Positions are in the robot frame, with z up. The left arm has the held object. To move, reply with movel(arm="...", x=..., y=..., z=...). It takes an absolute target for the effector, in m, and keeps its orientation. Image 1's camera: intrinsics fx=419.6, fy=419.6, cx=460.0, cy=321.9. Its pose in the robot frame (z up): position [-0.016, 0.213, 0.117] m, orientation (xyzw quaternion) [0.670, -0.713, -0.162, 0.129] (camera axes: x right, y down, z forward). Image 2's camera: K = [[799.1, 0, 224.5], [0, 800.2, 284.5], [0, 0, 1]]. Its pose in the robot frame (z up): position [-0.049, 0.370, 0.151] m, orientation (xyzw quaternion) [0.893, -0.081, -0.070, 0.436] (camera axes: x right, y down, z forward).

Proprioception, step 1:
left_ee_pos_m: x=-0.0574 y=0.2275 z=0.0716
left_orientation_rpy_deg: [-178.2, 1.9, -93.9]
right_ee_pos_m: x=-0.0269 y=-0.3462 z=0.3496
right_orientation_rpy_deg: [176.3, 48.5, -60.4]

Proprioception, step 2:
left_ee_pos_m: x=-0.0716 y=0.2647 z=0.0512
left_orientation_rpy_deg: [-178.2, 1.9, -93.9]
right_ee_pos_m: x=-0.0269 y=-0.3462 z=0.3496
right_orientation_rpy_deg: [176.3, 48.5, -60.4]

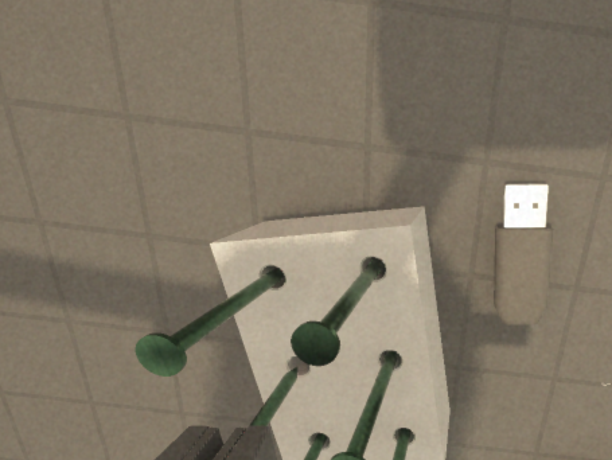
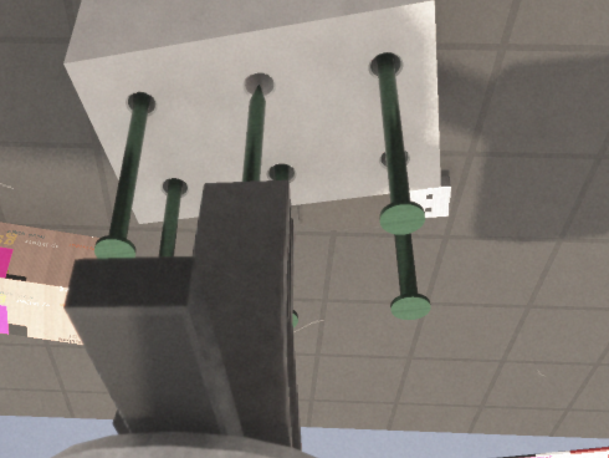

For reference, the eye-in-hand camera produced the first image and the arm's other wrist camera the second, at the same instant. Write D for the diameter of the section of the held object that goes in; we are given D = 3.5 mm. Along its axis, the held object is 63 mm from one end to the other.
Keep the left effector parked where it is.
movel(arm="left", x=-0.0716, y=0.2647, z=0.0512)
